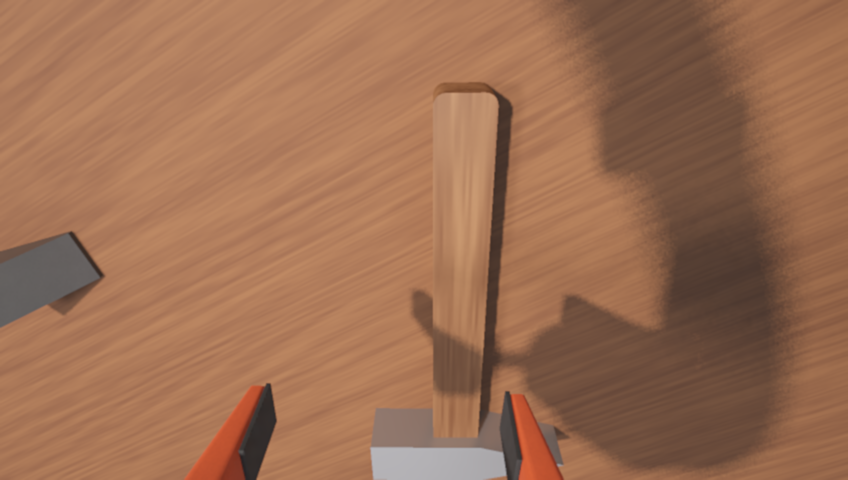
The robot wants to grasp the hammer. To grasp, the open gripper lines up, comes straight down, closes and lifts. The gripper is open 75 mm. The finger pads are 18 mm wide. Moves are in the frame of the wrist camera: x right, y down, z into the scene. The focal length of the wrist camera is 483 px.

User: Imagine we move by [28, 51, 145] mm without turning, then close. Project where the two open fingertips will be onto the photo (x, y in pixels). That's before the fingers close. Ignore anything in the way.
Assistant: [390, 405] and [509, 409]

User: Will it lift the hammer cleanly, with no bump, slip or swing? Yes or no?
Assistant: Yes

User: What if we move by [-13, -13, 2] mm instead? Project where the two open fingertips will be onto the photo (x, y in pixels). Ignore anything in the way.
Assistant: [235, 361] and [460, 368]

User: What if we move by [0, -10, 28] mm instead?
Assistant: [296, 352] and [490, 358]

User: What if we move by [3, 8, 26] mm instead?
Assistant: [302, 399] and [497, 406]
